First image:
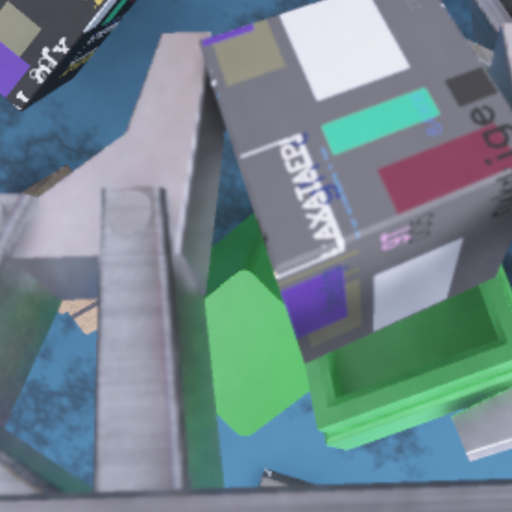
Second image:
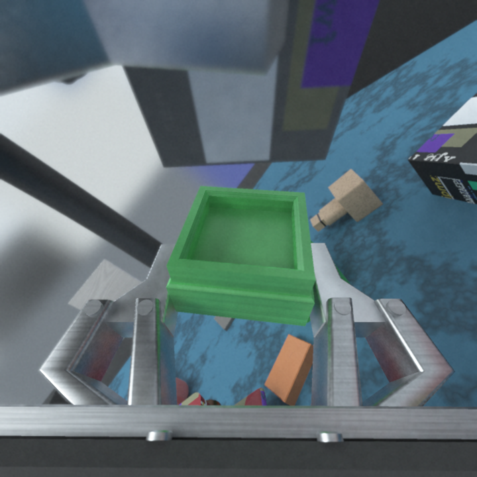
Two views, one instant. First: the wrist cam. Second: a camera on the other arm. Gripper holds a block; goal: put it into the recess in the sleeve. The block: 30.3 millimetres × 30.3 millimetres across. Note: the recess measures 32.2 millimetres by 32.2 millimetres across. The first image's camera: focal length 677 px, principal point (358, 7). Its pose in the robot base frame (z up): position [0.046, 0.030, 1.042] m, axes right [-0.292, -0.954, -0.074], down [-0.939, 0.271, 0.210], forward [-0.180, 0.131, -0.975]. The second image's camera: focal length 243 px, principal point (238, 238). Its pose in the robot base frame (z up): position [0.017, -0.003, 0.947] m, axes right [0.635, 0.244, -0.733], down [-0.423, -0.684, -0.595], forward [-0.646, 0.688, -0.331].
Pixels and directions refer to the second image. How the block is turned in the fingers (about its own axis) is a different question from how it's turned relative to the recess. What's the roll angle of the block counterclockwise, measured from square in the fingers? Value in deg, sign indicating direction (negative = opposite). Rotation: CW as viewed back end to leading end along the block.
21

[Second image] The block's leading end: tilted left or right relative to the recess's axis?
Right

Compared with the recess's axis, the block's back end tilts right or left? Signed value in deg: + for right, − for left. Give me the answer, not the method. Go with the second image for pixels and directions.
-2

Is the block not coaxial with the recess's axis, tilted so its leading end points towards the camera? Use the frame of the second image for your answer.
No

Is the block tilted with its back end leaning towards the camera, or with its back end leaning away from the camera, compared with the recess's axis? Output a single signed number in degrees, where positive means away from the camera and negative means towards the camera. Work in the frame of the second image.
-15

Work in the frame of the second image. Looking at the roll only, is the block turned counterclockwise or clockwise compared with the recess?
Counterclockwise

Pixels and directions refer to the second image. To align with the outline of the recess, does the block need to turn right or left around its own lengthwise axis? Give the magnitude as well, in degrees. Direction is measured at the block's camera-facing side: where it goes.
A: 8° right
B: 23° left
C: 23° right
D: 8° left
D

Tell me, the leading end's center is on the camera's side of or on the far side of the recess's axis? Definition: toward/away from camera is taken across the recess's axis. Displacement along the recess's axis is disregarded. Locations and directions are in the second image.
Camera's side

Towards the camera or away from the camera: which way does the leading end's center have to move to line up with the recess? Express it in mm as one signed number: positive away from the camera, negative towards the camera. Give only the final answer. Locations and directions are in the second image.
3.3

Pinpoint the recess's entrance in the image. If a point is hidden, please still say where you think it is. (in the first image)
(390, 280)

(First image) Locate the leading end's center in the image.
(362, 225)

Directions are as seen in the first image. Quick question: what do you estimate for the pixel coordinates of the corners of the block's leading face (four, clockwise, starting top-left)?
(246, 179), (407, 118), (490, 276), (306, 360)

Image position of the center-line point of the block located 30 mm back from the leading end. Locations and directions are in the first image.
(360, 130)

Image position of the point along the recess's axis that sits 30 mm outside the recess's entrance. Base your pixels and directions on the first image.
(347, 233)

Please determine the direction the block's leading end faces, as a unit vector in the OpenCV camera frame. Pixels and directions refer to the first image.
[0.02, 0.64, 0.77]

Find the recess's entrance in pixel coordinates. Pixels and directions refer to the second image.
(246, 223)

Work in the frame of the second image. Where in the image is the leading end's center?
(241, 116)

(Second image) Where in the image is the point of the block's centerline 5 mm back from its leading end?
(240, 93)

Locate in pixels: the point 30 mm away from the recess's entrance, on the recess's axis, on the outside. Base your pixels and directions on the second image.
(248, 130)

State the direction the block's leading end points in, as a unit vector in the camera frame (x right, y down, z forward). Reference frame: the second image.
[0.04, 0.51, 0.86]

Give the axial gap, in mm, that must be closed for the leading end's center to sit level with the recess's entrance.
34.1 mm

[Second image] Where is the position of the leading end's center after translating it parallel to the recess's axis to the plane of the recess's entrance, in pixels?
(241, 230)

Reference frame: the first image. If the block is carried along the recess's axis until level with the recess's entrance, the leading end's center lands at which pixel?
(408, 280)

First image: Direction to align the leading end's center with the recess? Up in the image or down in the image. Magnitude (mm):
Up, 0.3 mm
